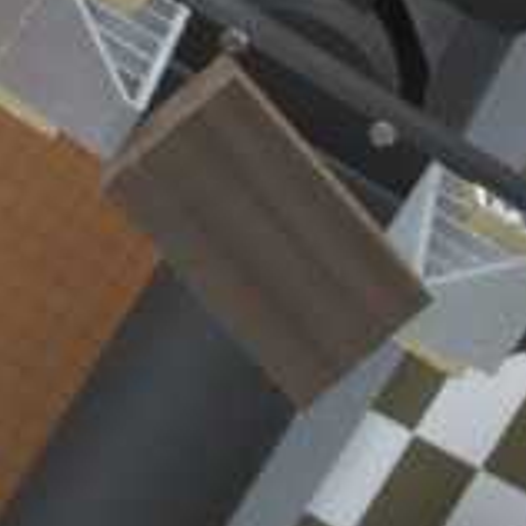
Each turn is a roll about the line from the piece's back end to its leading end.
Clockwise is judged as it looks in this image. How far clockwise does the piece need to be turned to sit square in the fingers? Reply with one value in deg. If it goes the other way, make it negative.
-17

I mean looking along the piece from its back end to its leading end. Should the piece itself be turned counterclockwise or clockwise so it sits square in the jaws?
clockwise

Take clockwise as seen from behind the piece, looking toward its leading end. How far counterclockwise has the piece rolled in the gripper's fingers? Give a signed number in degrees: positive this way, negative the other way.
17
